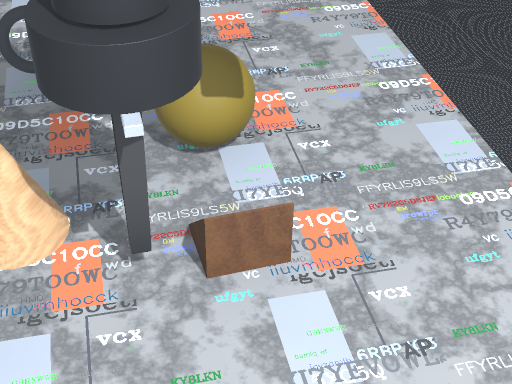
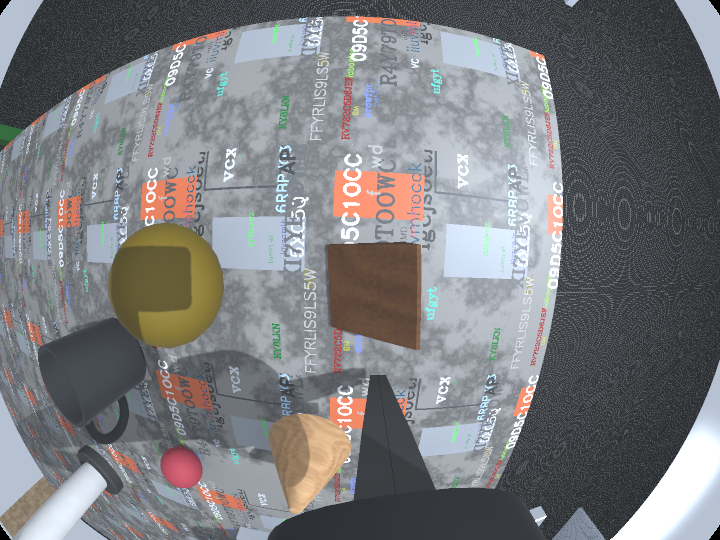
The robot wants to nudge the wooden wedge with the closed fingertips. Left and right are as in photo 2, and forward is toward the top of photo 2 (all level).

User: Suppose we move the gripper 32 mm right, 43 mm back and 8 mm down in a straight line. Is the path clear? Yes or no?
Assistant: Yes
